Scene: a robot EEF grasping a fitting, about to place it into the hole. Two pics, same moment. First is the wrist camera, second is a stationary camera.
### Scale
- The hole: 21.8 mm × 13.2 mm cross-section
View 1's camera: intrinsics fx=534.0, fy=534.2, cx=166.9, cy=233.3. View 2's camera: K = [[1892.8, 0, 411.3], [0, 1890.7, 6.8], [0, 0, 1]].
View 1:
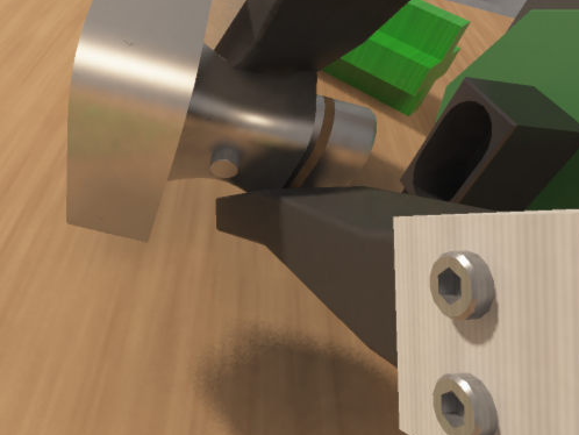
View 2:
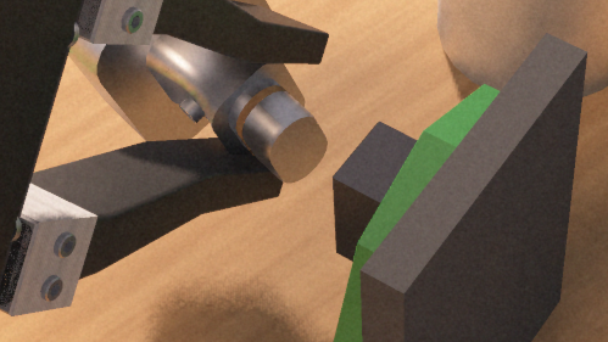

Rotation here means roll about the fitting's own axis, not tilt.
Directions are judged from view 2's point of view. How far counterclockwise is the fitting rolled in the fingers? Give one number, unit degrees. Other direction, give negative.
-30.7
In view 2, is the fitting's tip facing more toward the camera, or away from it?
Toward
